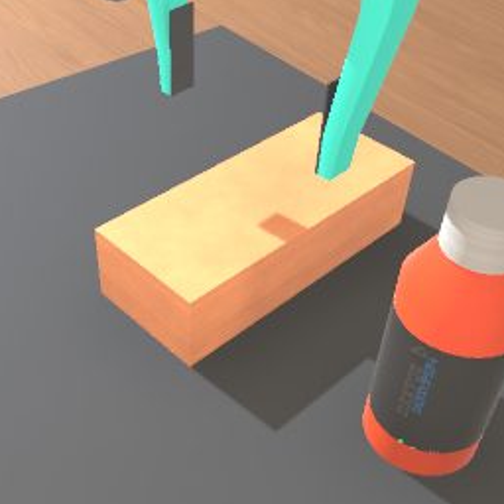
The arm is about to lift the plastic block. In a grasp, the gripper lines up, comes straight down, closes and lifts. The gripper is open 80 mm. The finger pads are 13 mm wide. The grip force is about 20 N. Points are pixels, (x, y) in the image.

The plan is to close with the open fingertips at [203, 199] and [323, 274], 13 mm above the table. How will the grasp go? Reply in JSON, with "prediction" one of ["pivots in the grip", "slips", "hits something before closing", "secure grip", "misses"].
{"prediction": "secure grip"}
